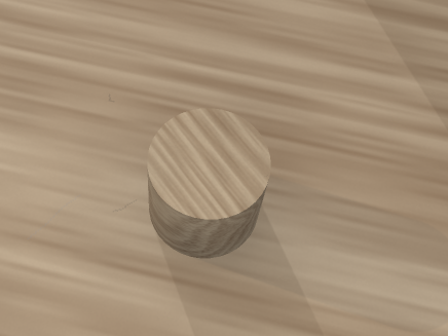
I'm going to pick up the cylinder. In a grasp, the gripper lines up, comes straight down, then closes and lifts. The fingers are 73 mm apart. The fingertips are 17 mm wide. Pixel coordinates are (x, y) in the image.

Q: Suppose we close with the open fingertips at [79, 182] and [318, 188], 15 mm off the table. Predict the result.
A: It's held firmly, and lifts cleanly.
